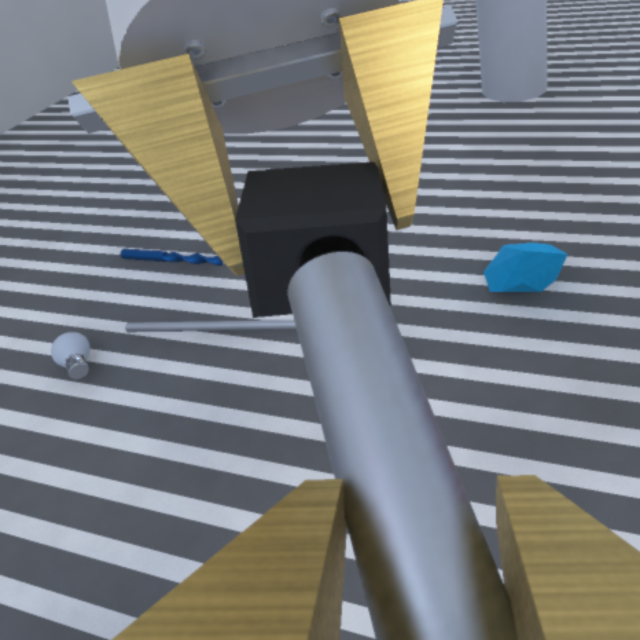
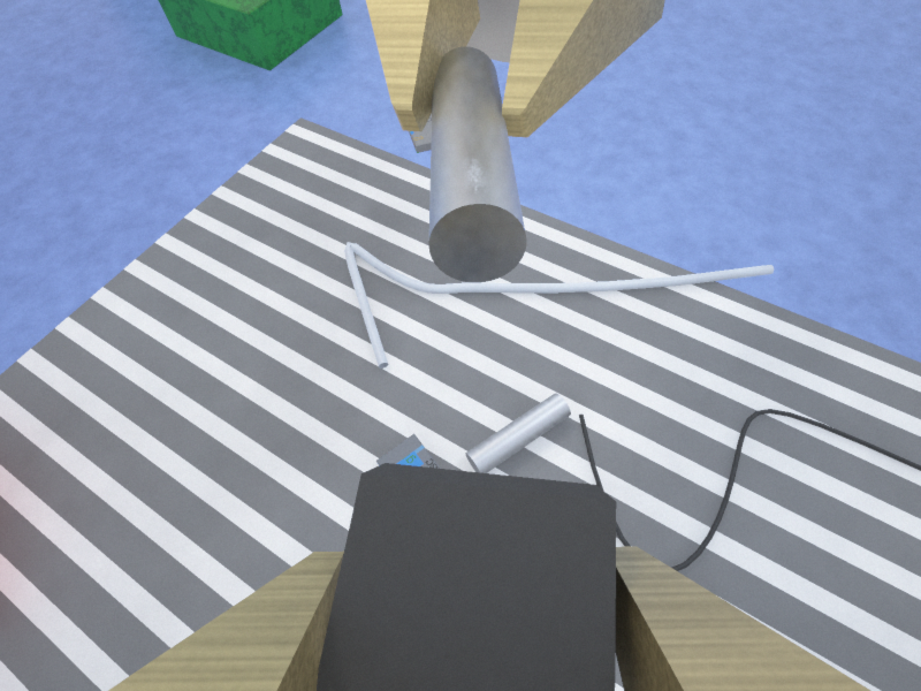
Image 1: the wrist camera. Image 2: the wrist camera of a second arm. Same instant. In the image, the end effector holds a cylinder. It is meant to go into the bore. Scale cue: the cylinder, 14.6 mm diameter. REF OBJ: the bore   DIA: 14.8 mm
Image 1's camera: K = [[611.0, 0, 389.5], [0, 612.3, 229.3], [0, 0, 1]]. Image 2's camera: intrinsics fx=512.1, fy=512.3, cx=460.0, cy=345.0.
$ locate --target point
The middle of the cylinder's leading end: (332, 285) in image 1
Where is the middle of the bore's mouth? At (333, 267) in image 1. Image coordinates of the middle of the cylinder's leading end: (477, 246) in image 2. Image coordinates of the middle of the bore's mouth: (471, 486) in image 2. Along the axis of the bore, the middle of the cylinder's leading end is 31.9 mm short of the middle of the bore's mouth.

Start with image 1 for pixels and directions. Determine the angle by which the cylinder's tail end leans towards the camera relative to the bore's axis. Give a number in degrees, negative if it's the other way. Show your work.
If it were straight, the cylinder would be seen about 34° from end-on
It's seen about 48° from end-on
Its tail end leans 48 - 34 = 14° farther from the camera, so its tip points closer to the camera
=> -14

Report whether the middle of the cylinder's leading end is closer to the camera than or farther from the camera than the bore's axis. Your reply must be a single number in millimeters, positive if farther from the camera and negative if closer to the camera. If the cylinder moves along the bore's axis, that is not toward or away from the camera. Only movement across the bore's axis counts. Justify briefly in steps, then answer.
Image 1: tip at (332, 285), bore at (333, 267)
Image 2: tip at (477, 246), bore at (471, 486)
Let g be the gap along the axis, d the offset away from image 1's camera, and s the offset to the right in image 1
s ≈ -0.2 mm
In image 1 it looks 2.9 mm out along the axis: 0.53 g + 0.85 d = 2.9
In image 2 it looks 34.3 mm out along the axis: 0.98 g - 0.17 d - 0.04 s = 34.3
Solving: g = 32.1 mm, d = -16.6 mm
=> -16.6

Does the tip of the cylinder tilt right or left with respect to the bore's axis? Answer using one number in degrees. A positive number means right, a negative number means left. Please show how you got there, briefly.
Tip at (332, 285)
30 mm back along its center line: (388, 452)
If it were straight, that would be at (336, 425)
The difference has a component of 51.9 px right
At about 8.13 px/mm, that's 51.9 / 8.13 = 6.4 mm
Its tail end leans asin(6.4 / 30) = 12° that way, so its tip points left
=> -12

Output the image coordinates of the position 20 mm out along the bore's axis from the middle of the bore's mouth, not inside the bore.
(334, 322)

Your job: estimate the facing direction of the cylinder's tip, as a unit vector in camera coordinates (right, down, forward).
[-0.30, -0.64, 0.70]

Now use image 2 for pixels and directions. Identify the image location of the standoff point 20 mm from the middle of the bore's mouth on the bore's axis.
(486, 365)

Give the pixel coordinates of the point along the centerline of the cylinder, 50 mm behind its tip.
(466, 99)

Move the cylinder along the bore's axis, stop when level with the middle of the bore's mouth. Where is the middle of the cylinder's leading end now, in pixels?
(445, 458)

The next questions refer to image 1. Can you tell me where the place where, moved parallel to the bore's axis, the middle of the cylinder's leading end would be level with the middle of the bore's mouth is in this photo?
(329, 199)

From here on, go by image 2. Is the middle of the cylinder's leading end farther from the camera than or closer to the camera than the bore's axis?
Closer

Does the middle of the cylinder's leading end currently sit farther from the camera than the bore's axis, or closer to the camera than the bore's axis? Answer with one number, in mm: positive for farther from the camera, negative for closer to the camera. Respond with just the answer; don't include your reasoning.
-16.0

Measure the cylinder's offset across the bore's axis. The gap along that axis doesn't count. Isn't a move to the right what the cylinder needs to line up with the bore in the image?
Yes

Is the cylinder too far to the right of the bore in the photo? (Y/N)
N
